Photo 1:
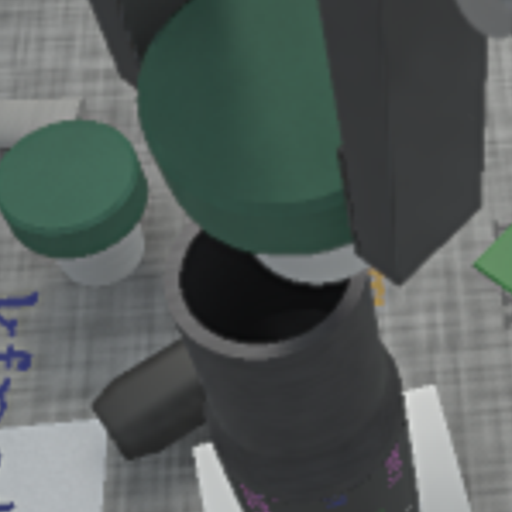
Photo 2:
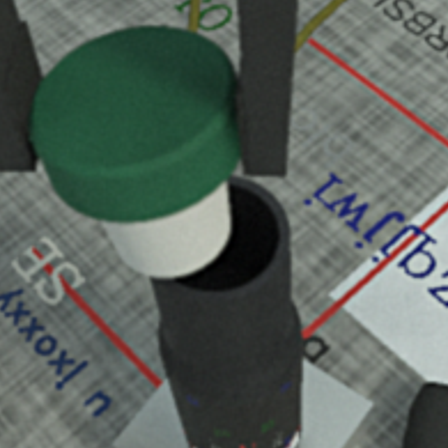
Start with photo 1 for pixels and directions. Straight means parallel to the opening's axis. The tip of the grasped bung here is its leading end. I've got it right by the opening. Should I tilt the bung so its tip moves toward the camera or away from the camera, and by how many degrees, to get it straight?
Tip toward the camera, 8.1°

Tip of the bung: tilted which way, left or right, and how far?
2.0° to the right

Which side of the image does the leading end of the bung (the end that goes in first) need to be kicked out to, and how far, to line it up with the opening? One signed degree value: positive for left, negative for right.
2.0°

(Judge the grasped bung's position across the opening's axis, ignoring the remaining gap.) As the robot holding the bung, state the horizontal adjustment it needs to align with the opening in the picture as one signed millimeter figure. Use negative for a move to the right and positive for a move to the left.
+8.1 mm
